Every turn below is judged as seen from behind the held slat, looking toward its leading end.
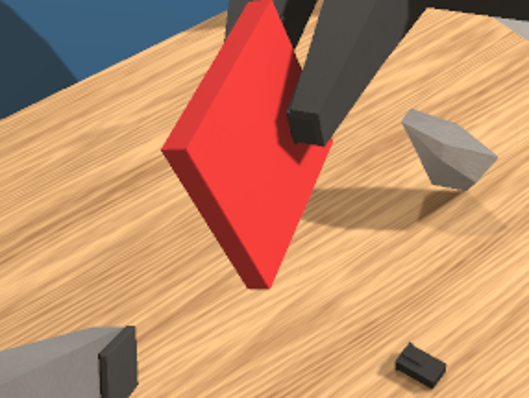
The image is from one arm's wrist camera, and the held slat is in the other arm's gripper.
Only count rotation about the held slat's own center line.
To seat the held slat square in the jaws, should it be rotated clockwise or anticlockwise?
Anticlockwise
